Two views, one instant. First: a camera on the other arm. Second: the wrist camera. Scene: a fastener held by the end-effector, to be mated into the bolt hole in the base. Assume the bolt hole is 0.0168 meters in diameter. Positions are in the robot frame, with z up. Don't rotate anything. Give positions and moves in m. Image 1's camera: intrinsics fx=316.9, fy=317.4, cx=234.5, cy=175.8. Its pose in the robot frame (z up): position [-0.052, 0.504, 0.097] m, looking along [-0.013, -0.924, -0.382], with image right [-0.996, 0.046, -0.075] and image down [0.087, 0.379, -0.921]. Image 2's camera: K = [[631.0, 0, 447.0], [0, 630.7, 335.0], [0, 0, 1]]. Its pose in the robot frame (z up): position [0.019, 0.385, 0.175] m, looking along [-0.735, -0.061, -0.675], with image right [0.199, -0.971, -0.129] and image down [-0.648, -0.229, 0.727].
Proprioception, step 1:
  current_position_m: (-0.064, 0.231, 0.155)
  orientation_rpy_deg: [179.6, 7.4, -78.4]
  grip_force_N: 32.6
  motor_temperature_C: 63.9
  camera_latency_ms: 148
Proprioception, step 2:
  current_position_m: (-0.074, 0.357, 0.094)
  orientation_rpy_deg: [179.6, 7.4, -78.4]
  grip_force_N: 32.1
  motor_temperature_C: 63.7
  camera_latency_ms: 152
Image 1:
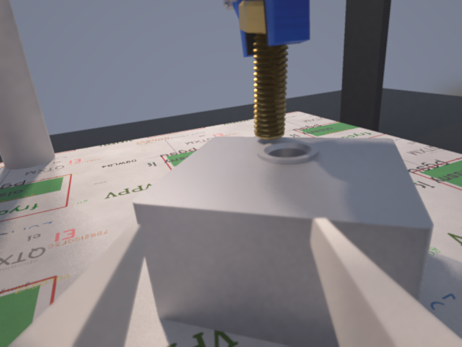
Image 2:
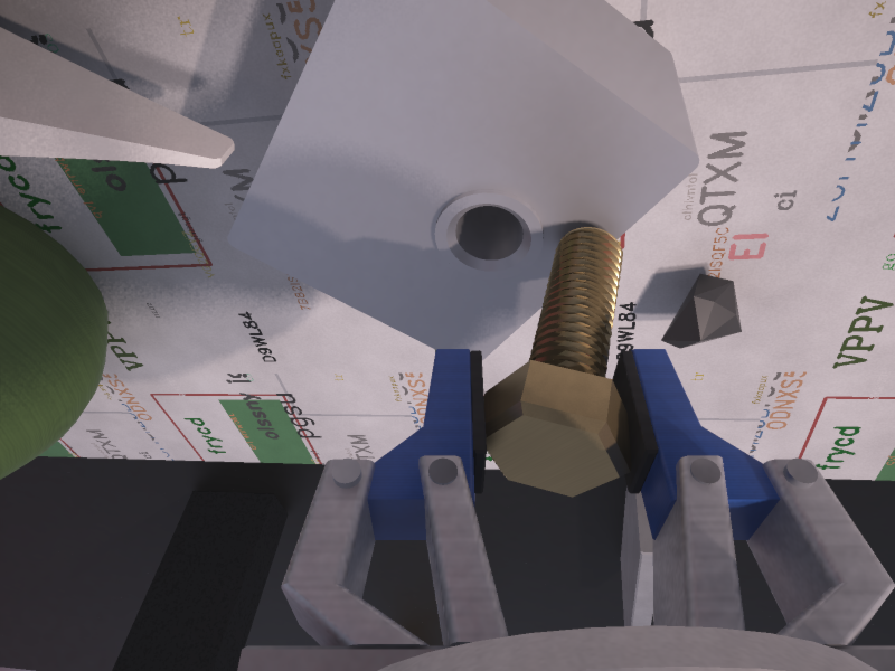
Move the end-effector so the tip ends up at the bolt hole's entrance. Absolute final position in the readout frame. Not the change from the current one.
(-0.078, 0.381, 0.093)
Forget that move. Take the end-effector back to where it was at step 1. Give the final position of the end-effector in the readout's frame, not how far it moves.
(-0.064, 0.231, 0.155)
